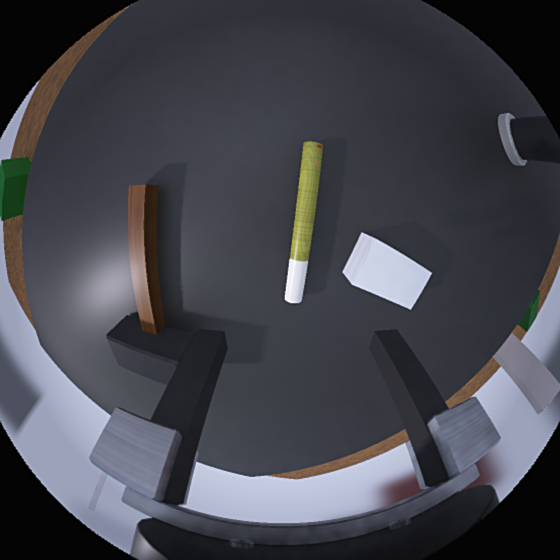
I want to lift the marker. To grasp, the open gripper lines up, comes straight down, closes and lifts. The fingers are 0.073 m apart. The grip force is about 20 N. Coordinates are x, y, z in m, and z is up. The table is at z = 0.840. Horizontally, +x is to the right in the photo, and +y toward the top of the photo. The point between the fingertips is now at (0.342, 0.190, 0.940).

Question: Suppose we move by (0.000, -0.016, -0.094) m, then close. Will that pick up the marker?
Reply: Yes

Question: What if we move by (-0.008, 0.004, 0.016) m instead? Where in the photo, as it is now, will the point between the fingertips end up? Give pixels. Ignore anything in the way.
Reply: (286, 357)

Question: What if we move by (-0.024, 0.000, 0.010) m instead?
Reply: (247, 355)

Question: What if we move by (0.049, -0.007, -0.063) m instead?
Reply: (354, 294)

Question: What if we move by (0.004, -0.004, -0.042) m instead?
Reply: (302, 304)
